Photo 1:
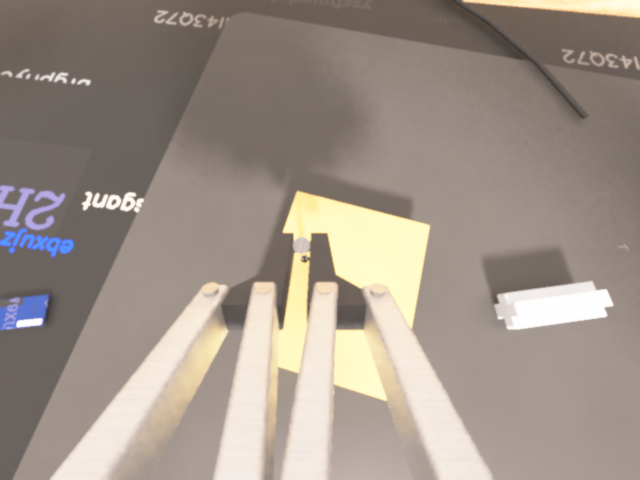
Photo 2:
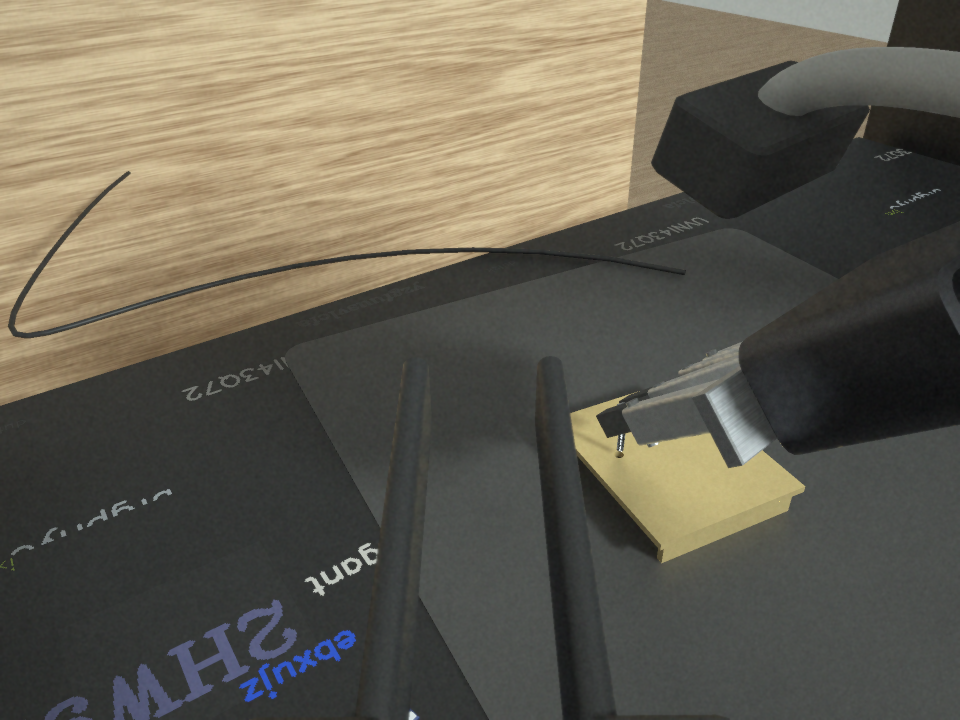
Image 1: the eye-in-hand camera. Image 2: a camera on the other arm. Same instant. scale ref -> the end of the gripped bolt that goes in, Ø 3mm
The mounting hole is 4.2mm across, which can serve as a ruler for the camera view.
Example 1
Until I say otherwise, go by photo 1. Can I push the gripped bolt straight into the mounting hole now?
Yes. It's lined up and straight, so slide it straight in.
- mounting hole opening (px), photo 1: [304, 258]
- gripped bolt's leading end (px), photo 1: [304, 257]
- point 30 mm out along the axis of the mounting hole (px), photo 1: [300, 240]
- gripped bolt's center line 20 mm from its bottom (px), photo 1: [301, 246]
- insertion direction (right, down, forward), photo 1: [0.00, 0.29, 0.96]
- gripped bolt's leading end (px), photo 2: [620, 449]
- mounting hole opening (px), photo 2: [618, 454]
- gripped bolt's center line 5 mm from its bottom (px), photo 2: [621, 440]
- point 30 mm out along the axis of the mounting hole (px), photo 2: [625, 397]
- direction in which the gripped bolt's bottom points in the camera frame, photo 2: [0.01, 0.83, 0.56]
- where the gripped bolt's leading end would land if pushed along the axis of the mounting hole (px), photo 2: [619, 454]
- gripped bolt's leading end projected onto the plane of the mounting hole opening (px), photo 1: [304, 259]
